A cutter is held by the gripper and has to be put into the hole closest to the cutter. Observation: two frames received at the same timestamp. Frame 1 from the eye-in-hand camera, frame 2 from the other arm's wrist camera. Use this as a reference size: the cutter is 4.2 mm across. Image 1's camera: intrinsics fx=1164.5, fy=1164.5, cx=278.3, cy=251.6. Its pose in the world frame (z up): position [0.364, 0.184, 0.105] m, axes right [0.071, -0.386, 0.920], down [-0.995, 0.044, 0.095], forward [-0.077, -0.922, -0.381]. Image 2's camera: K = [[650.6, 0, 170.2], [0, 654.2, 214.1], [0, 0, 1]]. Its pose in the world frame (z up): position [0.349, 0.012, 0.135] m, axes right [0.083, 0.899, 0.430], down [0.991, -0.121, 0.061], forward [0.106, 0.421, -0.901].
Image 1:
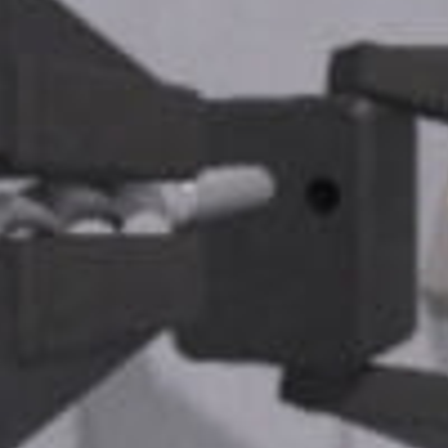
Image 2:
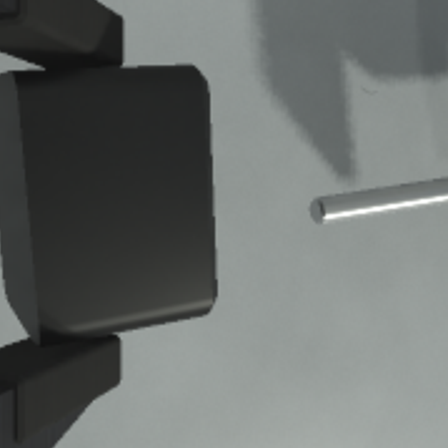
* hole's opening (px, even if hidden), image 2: [200, 222]
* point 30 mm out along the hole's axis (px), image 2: [373, 198]
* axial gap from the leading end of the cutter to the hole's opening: 20 mm
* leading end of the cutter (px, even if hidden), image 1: [254, 187]
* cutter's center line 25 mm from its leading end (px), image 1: [171, 197]
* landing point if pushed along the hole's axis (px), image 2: [197, 227]
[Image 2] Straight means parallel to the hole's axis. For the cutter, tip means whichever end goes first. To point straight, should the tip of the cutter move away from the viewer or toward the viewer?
toward
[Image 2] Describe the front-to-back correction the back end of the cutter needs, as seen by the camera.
Leaning away from the camera
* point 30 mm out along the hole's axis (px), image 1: [225, 196]
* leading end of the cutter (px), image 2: [315, 211]
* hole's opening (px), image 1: [322, 195]
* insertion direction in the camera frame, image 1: [0.34, -0.05, 0.94]
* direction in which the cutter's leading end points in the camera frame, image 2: [-0.95, 0.14, -0.29]
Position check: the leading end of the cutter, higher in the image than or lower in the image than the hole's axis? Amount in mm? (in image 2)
1 mm lower
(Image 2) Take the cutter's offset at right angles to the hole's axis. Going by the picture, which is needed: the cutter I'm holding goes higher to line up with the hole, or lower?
higher
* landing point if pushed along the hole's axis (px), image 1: [314, 187]
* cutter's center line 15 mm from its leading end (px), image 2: [398, 197]
